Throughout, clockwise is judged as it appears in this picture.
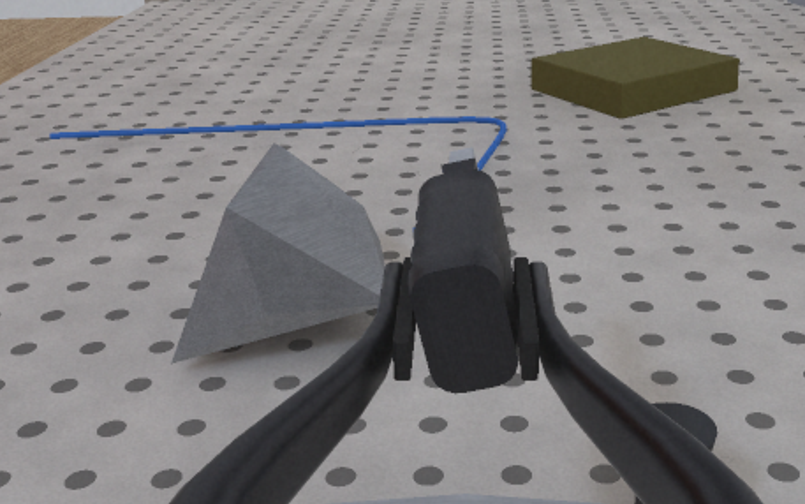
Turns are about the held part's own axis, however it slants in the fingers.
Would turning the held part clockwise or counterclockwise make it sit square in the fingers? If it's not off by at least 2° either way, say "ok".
clockwise
